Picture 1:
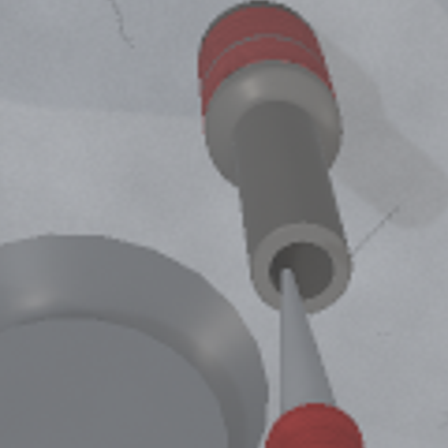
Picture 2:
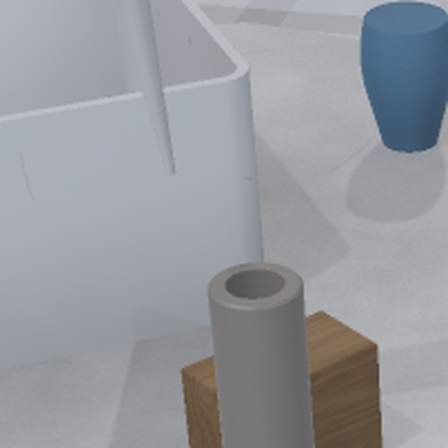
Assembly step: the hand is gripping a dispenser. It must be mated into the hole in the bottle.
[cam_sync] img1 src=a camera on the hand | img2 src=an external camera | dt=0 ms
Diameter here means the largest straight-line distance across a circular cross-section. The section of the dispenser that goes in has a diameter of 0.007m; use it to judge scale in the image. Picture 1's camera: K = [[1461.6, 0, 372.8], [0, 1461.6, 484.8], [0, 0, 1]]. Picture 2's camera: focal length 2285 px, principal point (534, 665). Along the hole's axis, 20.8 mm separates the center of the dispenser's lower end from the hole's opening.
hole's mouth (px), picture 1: (301, 271)
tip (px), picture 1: (286, 273)
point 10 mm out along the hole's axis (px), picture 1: (308, 304)
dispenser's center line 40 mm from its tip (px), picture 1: (309, 414)
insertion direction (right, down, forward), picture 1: [-0.13, -0.58, 0.80]
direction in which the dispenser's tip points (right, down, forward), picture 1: [-0.11, -0.50, 0.86]
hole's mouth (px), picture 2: (255, 284)
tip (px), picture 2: (171, 172)
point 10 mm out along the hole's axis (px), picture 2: (250, 226)
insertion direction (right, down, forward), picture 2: [0.00, 0.79, 0.62]
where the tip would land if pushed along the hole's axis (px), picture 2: (184, 296)
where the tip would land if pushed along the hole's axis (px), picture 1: (274, 204)
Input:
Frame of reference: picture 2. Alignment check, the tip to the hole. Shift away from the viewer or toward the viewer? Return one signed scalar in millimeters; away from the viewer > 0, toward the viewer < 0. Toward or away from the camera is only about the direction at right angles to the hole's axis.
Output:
2.4
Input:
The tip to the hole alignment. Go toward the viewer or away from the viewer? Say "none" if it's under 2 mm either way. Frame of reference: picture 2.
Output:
away
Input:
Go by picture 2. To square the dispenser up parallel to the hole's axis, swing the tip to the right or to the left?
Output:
left
